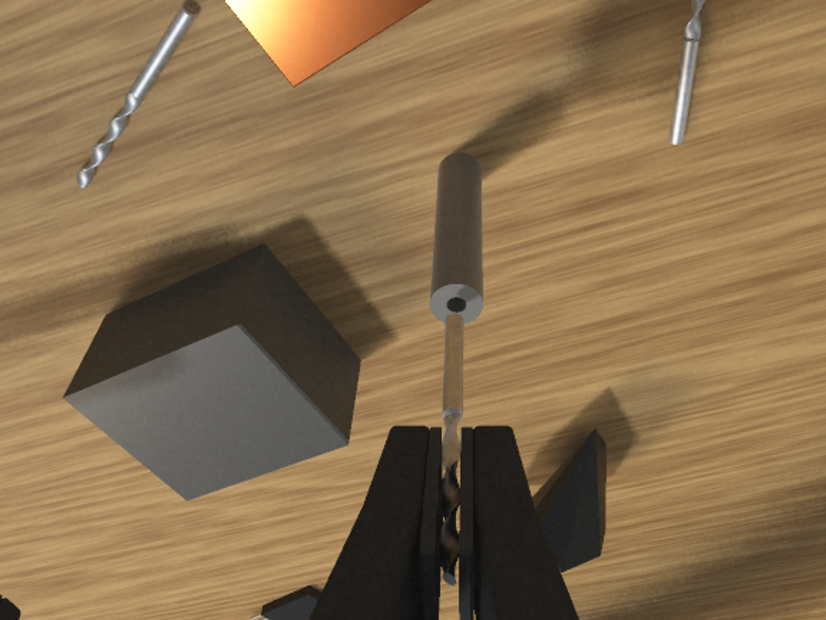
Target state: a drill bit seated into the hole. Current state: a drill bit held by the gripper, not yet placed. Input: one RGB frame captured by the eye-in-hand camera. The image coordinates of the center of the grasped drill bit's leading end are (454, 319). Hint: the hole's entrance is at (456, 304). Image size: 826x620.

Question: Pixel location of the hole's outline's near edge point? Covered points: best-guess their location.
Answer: (456, 297)

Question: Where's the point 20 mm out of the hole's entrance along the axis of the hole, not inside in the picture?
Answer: (454, 373)

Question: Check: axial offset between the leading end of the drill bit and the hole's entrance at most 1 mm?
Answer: no

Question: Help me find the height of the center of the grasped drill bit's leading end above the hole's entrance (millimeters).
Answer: 5.5

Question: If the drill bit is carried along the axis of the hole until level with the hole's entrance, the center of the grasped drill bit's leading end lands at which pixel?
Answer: (455, 301)

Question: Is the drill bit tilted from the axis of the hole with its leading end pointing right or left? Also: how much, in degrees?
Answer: 0 deg

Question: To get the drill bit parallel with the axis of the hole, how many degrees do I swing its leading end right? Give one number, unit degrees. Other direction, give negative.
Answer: 0

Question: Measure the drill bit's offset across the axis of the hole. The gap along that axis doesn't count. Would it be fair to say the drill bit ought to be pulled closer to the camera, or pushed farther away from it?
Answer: pushed

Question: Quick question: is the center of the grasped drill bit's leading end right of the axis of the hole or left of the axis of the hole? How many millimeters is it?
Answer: 0.3 mm left

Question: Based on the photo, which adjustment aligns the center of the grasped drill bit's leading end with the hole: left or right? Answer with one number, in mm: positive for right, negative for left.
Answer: 0.3
